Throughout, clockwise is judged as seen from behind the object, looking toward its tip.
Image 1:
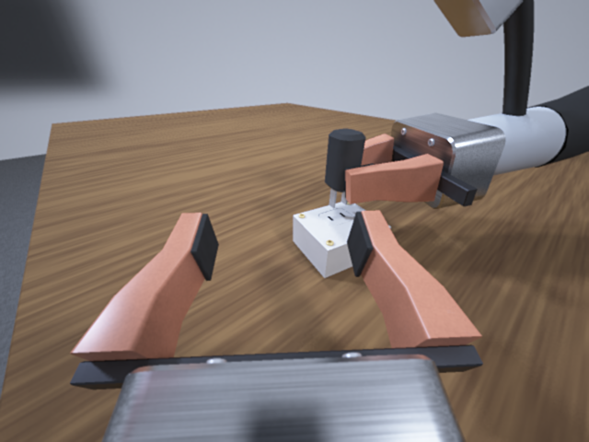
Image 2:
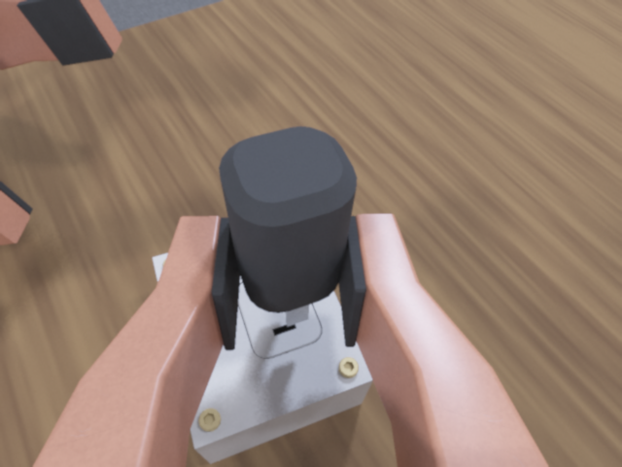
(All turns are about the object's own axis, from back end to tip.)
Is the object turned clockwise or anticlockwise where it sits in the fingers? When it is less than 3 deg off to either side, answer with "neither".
Anticlockwise
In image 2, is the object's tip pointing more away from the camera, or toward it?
Away
